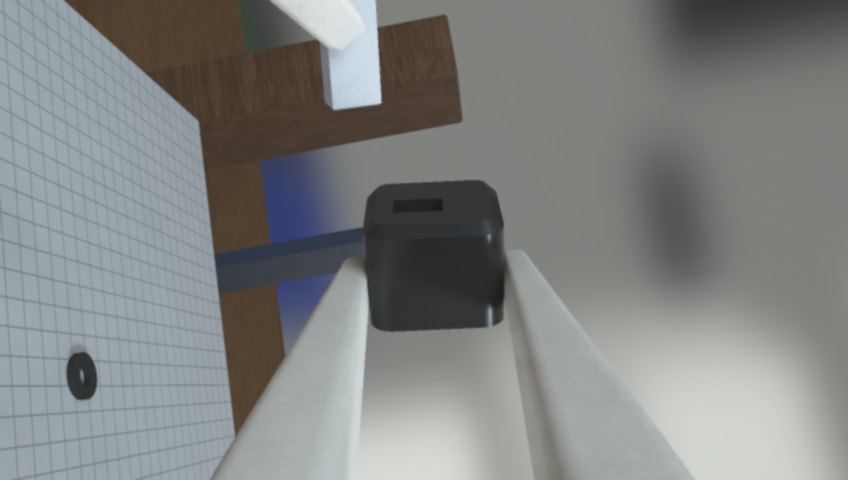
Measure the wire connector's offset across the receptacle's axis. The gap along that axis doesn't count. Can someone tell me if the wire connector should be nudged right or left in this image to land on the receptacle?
It should be nudged right.
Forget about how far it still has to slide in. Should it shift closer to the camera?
No
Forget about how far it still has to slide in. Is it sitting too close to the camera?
Yes
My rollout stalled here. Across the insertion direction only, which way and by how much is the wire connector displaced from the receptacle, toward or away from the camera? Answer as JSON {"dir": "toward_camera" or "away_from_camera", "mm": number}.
{"dir": "toward_camera", "mm": 2}
